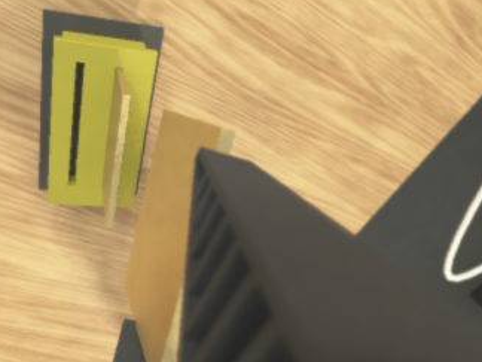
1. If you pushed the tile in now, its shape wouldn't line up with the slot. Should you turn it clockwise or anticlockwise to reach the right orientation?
Turn it anticlockwise.

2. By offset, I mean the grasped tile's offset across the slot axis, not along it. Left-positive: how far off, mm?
-25.9 mm

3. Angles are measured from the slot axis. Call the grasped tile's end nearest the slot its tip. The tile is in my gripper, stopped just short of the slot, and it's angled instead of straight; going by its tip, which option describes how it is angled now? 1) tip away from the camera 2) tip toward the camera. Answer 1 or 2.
1

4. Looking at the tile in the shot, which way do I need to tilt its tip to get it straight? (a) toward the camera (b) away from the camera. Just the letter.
a

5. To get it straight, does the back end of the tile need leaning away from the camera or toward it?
Away from the camera

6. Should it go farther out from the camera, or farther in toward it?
Farther out from the camera, 4.6 mm.

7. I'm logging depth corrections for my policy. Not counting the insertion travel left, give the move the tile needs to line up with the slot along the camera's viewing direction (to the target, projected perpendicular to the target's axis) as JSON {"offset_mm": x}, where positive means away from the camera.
{"offset_mm": 4.6}

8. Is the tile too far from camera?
No

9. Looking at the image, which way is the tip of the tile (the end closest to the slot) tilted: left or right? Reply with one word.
left

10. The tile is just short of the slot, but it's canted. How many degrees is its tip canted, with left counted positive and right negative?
+4.1°

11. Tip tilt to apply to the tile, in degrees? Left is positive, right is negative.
-4.1°
